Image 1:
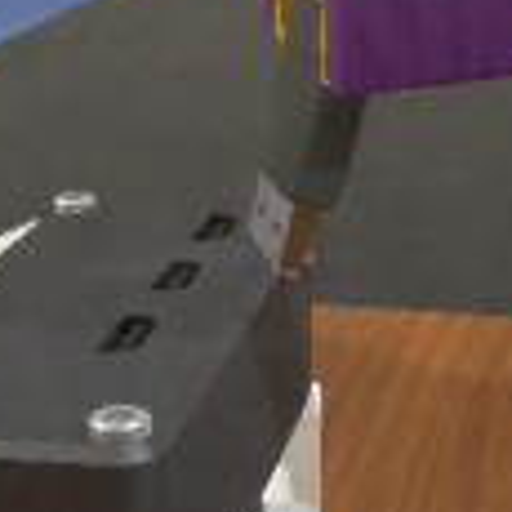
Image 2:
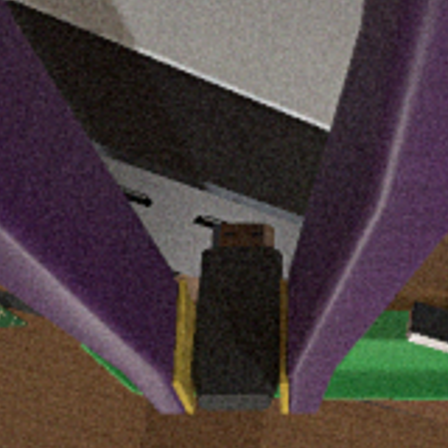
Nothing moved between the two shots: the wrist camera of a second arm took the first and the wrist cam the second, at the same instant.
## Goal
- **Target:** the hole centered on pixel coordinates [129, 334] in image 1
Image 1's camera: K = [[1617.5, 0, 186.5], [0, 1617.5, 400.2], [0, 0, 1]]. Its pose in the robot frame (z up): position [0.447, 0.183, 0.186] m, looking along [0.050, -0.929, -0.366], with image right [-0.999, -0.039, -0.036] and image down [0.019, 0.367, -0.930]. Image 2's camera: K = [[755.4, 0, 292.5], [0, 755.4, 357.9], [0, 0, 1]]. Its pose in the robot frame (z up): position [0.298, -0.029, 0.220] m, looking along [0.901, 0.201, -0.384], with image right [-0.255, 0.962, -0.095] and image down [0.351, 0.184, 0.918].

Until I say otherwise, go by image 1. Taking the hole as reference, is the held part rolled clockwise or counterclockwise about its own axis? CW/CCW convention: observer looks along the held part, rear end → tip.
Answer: counterclockwise
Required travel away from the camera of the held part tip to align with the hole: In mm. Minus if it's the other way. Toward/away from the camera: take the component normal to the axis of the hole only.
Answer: +4
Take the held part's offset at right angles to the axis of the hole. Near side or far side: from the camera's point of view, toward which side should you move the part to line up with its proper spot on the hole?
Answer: Far side
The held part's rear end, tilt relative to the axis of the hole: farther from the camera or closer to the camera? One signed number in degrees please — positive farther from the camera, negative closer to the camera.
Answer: -2.4
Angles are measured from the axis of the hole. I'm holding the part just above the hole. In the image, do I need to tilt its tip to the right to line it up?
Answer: Yes
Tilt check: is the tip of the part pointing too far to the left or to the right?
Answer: left
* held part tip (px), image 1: (278, 253)
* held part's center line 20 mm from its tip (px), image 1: (317, 97)
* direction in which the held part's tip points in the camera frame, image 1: [-0.21, 0.89, 0.40]
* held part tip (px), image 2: (243, 228)
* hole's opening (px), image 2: (222, 226)
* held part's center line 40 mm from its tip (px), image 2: (236, 373)
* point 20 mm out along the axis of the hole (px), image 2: (211, 296)
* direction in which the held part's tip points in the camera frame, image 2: [0.00, -0.81, 0.59]
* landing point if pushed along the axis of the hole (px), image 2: (249, 187)
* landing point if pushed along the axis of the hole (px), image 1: (279, 338)
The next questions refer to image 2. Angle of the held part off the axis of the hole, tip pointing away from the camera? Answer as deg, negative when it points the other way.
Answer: +13.9
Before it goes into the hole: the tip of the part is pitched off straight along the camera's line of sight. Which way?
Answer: Away from the lens
